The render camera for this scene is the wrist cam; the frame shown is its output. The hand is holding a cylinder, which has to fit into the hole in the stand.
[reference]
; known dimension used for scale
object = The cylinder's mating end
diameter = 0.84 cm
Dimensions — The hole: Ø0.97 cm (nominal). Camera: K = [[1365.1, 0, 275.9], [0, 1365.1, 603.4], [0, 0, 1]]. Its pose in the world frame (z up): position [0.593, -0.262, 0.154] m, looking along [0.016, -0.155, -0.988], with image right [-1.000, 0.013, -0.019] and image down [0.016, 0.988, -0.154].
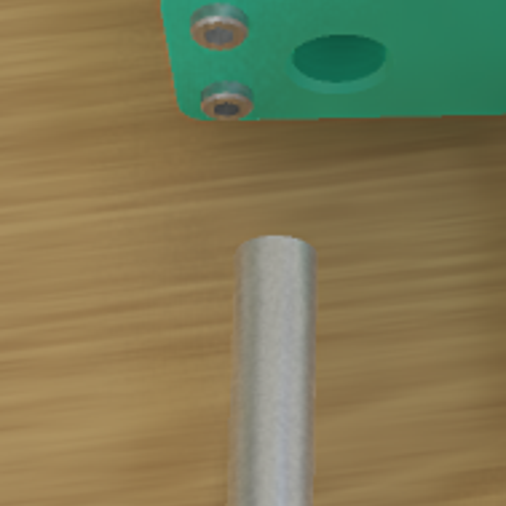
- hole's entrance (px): [339, 65]
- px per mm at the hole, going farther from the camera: 5.2
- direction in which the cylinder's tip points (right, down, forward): [0.02, -0.98, 0.22]
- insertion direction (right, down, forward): [-0.01, -0.99, 0.15]
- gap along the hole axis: 20.8 mm
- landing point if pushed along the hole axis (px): [273, 66]
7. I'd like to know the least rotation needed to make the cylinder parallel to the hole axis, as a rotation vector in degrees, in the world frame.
[-4, 0, 2]
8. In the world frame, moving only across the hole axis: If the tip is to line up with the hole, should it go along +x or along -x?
-x
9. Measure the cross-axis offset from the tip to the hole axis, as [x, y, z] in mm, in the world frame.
[-6.9, 0.0, -0.1]
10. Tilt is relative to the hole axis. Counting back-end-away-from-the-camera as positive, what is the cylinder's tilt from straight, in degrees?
-3.9 degrees
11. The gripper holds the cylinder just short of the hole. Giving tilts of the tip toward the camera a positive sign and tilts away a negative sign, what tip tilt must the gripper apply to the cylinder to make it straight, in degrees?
+3.9°
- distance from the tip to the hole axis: 6.9 mm
